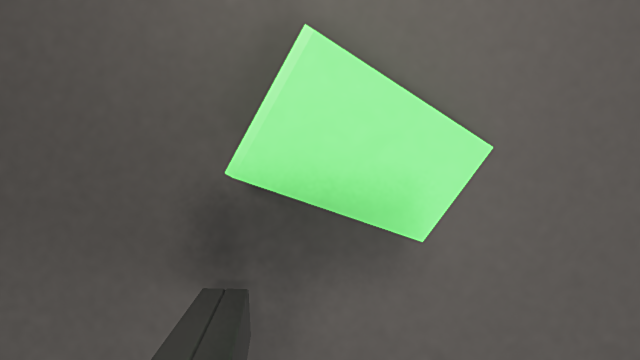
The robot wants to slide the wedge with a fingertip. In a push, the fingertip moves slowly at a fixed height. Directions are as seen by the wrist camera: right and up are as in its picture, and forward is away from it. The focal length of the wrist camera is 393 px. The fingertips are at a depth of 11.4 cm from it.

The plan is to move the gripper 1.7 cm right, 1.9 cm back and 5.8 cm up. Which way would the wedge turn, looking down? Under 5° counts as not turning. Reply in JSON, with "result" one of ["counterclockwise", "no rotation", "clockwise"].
{"result": "clockwise"}
